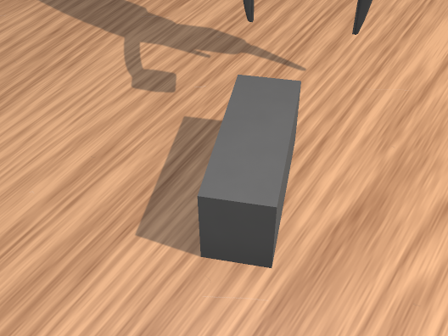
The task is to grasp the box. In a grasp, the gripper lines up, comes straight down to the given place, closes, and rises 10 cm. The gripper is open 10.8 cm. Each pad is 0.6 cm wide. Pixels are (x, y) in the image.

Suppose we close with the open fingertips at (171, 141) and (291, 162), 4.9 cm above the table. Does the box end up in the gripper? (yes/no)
yes
